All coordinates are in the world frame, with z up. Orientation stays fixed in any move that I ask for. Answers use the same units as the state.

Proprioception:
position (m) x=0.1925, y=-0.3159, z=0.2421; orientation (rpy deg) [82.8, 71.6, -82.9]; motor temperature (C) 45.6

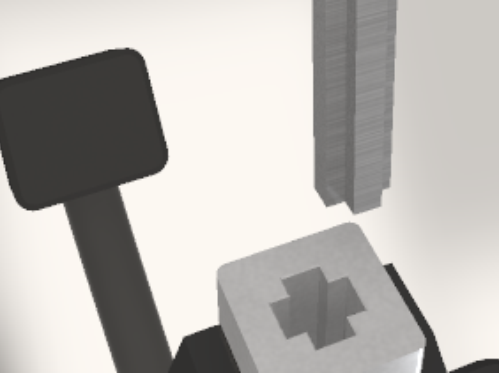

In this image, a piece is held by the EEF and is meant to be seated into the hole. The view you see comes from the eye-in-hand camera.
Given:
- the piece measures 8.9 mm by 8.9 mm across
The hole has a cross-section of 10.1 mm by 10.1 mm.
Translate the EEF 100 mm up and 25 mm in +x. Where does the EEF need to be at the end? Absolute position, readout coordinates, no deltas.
x=0.2175, y=-0.3159, z=0.3421
